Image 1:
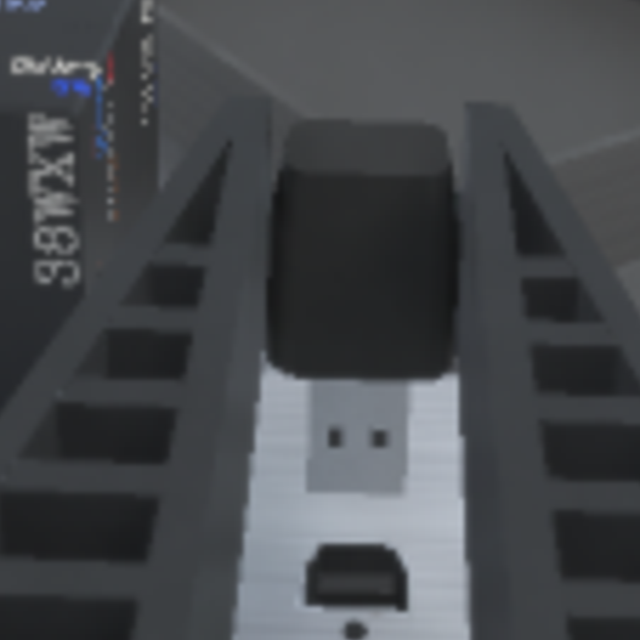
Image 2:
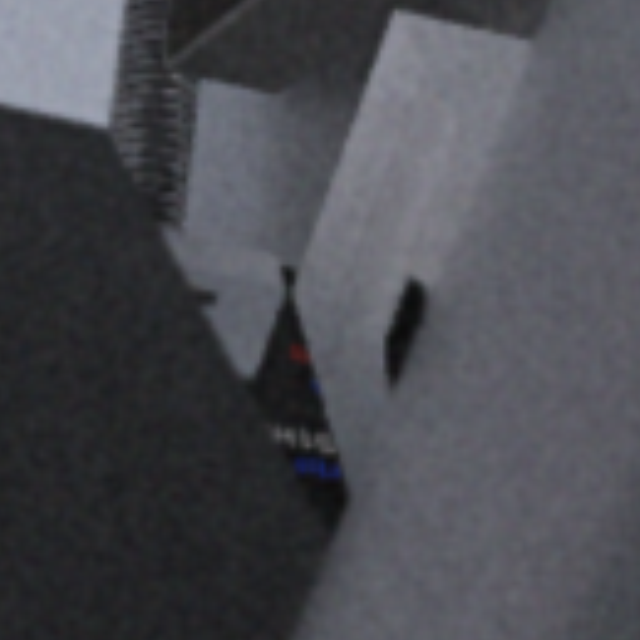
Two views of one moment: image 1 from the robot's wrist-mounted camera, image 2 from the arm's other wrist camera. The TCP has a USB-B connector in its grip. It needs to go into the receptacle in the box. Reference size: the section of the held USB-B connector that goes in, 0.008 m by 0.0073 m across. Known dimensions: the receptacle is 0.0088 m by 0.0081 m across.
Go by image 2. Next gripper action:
It's lined up and straight, so push it straight in.
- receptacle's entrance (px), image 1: (356, 576)
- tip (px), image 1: (356, 467)
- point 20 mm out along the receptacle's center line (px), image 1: (363, 379)
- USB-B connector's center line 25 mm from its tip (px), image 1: (365, 203)
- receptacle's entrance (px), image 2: (406, 336)
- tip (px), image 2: (264, 307)
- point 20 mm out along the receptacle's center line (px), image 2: (154, 281)
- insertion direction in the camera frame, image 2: [0.97, 0.22, 0.06]
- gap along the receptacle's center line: 11.2 mm
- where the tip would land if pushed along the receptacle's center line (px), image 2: (405, 338)
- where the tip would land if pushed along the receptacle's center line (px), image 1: (353, 574)
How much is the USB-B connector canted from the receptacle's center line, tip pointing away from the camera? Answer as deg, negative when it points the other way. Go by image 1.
0
